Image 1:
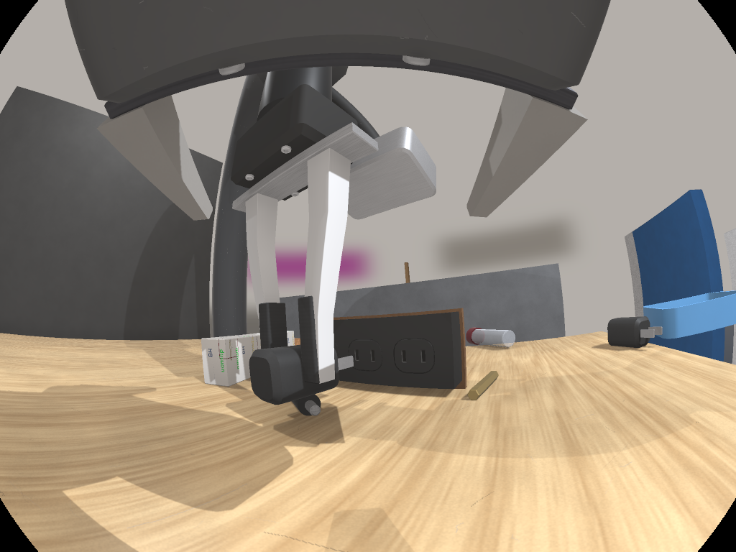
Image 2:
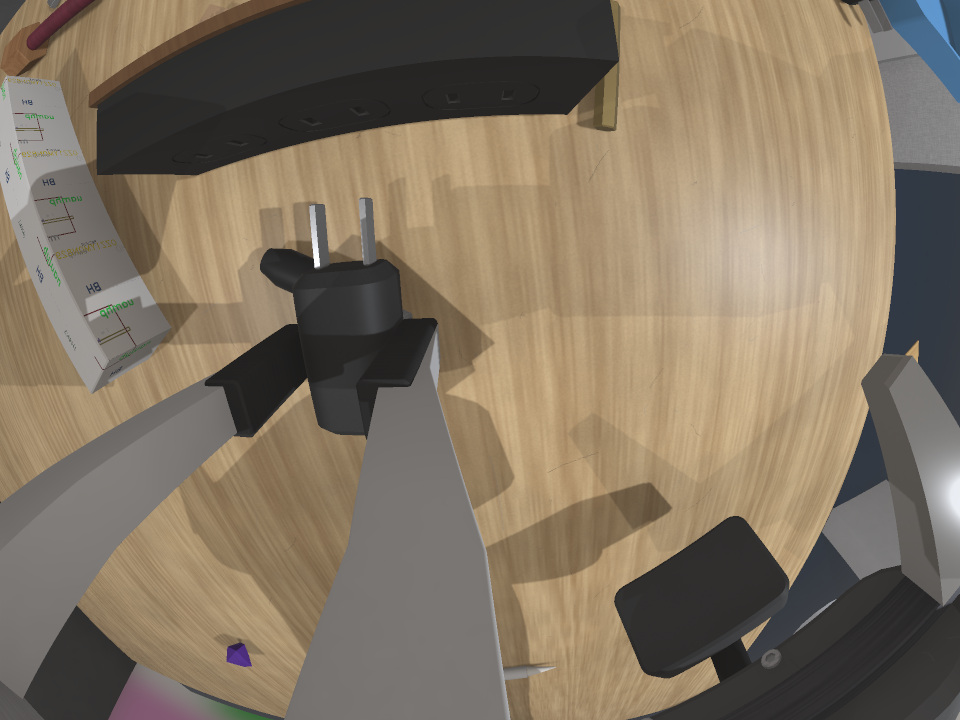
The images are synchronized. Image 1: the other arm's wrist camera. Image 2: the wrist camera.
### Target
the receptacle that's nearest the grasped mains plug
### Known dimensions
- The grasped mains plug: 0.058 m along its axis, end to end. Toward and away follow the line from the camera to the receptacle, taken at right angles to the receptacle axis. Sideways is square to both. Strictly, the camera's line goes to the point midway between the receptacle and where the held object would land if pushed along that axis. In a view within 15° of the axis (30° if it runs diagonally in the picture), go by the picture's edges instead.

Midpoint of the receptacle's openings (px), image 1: (364, 355)
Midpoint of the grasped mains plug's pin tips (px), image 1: (344, 360)
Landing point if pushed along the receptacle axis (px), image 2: (334, 116)
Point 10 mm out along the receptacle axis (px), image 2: (337, 154)
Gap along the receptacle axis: 21.6 mm
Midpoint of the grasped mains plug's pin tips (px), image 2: (340, 200)
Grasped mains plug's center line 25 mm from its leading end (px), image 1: (313, 367)
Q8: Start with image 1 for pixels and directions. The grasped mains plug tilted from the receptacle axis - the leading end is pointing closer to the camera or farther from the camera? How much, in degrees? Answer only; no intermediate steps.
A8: 2° closer
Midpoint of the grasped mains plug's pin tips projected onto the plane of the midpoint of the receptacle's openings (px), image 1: (364, 355)
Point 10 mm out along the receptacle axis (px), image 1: (355, 357)
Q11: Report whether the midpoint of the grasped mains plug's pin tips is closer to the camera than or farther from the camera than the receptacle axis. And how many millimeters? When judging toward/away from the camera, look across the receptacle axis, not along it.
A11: 0.0 mm
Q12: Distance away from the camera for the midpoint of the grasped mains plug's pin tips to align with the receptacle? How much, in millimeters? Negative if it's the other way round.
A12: 0.0
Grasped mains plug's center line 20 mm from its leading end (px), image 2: (347, 281)
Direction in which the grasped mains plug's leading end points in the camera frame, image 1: [0.58, 0.09, 0.81]
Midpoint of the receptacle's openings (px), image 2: (334, 116)
